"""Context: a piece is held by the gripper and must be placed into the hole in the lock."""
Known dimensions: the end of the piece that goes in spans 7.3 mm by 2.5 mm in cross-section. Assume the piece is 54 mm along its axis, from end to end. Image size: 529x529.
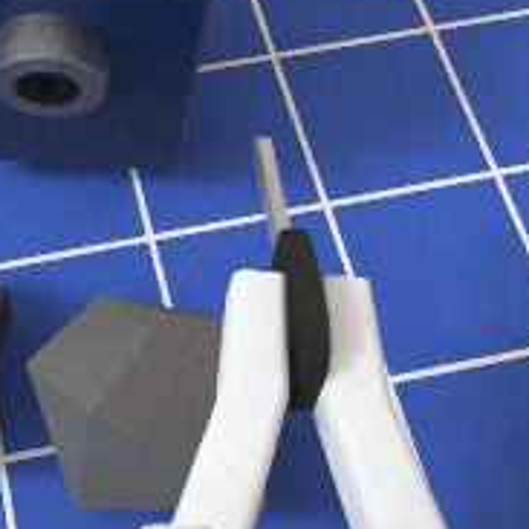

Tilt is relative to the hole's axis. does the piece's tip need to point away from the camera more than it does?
no
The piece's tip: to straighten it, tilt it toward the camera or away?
Toward, by 13°.
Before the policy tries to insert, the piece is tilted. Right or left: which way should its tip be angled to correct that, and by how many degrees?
Right, 6 degrees
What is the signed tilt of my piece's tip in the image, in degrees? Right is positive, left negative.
-6°
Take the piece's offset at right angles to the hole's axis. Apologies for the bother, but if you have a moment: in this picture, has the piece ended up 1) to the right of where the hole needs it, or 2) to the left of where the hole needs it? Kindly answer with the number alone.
1
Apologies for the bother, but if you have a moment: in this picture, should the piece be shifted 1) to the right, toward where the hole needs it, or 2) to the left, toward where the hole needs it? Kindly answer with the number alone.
2
